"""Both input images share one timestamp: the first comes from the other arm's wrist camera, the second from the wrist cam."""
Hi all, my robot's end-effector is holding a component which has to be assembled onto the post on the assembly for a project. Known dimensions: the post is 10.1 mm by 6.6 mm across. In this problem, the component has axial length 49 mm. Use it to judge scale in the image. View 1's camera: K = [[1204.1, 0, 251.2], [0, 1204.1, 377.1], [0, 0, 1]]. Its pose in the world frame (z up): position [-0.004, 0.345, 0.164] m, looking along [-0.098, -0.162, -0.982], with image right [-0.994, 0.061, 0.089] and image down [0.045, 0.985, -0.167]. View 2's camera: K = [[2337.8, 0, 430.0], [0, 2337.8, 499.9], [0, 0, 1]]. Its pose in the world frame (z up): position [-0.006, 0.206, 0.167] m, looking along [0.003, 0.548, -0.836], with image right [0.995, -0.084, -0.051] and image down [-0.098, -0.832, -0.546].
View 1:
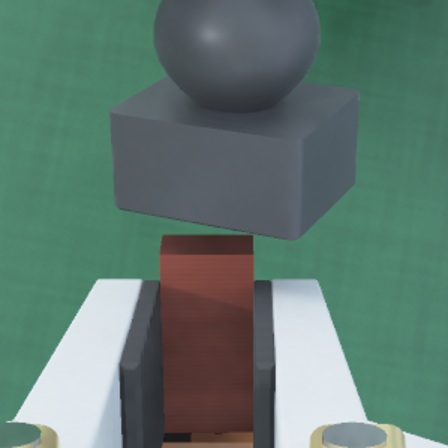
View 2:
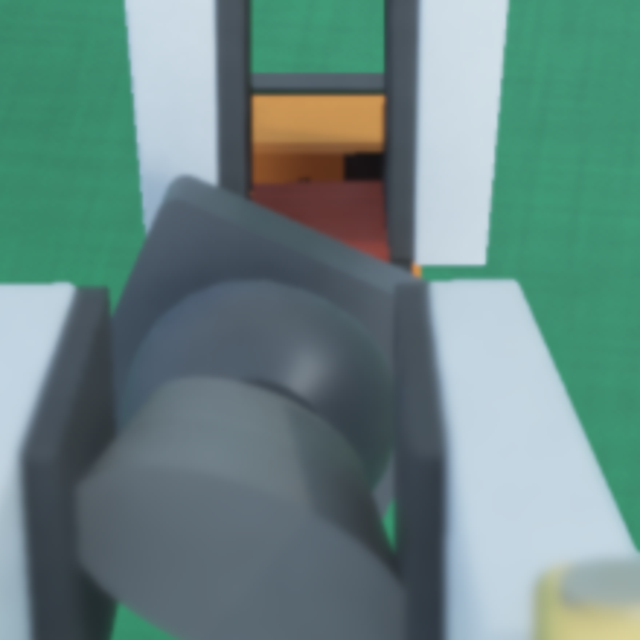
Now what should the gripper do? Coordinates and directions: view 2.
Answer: Tilt the component's back end 5.0° away from the camera, pivoting on its leading end. Turn it 24.9° counterclockwise, as seen from its back end. Shift the component 3.2 mm right and 2.1 mm toward the camera. Then slide it straight on.

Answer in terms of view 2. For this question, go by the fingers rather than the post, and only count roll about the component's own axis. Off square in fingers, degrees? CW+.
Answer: +24.9°
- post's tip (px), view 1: [207, 244]
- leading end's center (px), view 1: [237, 195]
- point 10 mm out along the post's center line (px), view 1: [205, 154]
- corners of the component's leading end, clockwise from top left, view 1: [110, 209], [186, 155], [358, 183], [297, 243]
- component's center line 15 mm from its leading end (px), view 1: [236, 58]
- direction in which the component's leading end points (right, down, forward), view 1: [0.00, 0.86, 0.51]
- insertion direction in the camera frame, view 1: [0.00, 0.90, 0.43]
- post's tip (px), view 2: [317, 302]
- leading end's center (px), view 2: [268, 350]
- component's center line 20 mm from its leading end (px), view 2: [259, 424]
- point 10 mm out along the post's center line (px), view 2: [316, 346]
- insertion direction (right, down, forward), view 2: [-0.04, -0.37, 0.93]
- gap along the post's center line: 4.9 mm
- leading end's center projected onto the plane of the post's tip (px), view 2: [270, 328]
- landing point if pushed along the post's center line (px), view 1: [237, 238]
